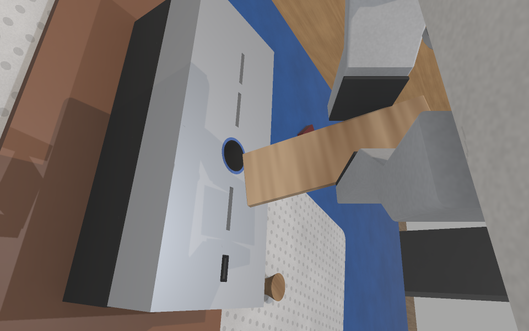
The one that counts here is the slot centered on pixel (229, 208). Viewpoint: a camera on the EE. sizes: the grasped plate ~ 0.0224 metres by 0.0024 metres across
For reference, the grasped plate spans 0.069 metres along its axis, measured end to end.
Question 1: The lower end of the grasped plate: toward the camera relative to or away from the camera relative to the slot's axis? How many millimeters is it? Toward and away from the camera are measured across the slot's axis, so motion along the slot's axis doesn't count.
27.2 mm toward
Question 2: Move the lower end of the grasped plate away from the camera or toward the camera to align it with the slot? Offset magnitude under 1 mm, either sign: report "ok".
Away
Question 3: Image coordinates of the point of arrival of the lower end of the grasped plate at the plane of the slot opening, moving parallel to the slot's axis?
(188, 190)
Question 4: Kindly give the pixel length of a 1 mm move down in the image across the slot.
1.9
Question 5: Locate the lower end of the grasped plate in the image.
(245, 179)
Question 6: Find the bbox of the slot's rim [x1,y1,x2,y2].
[226, 186, 233, 230]
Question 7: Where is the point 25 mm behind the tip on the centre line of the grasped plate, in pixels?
(306, 161)
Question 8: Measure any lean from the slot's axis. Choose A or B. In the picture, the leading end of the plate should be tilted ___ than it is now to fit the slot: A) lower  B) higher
B
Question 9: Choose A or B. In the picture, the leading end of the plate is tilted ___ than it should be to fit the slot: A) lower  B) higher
A
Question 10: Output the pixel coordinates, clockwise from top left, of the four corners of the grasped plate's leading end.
(242, 154), (244, 156), (249, 207), (247, 205)
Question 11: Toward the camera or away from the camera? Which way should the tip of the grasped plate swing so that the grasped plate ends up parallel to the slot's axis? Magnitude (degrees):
15 degrees away
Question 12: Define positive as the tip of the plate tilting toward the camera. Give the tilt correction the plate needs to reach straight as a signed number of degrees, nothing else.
-15
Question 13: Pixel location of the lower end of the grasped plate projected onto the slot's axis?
(284, 201)
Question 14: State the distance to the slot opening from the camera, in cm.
16.3 cm
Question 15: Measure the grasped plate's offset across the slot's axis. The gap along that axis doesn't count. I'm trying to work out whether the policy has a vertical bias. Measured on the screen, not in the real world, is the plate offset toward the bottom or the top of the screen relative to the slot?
Top
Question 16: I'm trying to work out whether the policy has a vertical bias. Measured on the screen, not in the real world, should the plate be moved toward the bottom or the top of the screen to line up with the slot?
Bottom
